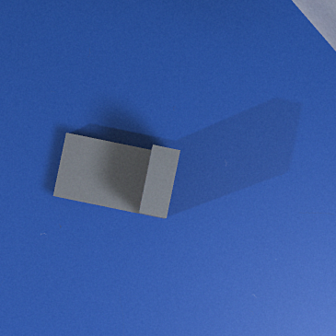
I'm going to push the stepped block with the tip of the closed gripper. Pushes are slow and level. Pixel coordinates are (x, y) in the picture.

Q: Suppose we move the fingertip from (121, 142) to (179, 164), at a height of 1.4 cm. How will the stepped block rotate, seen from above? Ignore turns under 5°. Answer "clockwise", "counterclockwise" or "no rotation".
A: clockwise
